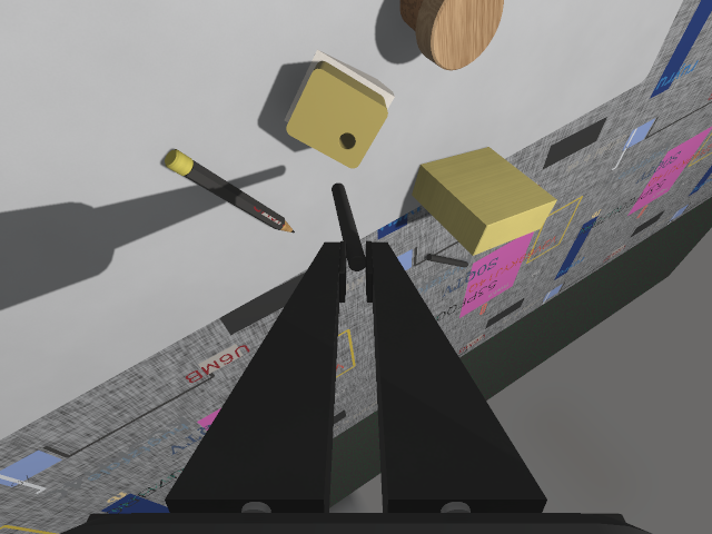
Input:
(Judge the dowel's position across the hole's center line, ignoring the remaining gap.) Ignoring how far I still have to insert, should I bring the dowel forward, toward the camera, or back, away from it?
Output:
I should bring it forward.

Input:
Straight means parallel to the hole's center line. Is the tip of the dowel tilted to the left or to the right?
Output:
The tip is tilted to the left.

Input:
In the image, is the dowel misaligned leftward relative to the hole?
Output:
Yes
